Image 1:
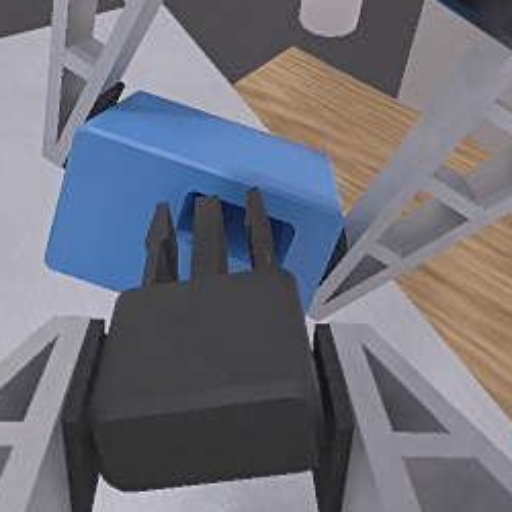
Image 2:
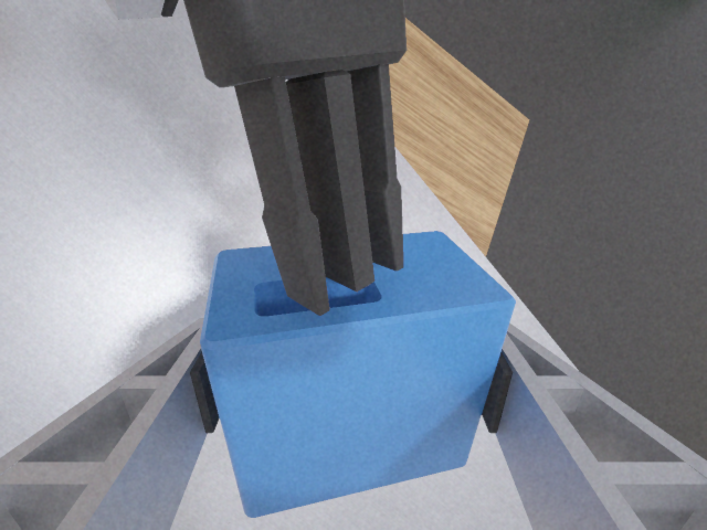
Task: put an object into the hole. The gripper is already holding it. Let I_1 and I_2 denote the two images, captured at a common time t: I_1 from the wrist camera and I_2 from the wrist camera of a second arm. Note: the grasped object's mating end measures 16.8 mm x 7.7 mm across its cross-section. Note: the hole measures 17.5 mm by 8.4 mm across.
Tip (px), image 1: (211, 217)
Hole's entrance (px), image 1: (234, 231)
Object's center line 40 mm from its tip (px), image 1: (207, 398)
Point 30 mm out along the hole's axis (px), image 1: (212, 321)
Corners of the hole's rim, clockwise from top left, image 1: (188, 188), (297, 225), (279, 273), (172, 237)
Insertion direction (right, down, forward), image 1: [0.13, -0.33, 0.93]
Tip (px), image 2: (347, 280)
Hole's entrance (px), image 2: (317, 291)
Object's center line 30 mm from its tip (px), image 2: (305, 21)
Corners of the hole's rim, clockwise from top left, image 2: (254, 283), (368, 270), (384, 300), (254, 317)
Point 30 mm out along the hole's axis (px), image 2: (308, 46)
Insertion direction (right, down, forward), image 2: [-0.02, 0.86, 0.51]
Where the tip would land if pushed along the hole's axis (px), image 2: (347, 295)
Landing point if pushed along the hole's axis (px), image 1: (213, 212)

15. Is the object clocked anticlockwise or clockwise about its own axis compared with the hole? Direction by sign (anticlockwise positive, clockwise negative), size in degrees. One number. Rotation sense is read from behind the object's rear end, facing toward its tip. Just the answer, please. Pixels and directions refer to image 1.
+28

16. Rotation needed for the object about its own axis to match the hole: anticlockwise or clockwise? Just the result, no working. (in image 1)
Clockwise

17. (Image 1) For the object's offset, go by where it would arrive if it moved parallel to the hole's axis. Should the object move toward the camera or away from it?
away

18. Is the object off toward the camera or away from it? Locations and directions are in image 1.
toward

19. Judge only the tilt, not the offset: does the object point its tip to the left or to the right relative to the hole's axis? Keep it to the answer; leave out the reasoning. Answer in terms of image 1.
Left

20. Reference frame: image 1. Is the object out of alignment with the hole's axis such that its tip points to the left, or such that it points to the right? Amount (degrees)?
Left, 7 degrees

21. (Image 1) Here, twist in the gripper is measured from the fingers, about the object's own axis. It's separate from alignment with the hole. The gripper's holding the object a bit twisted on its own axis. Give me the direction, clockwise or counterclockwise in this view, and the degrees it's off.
Counterclockwise, 11°

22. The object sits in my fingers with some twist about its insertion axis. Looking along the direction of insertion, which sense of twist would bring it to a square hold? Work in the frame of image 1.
Clockwise

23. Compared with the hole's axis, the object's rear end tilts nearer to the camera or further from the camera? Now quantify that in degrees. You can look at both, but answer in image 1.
Further, 5 degrees

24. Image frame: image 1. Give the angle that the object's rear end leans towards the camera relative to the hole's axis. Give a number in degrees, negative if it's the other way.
-5
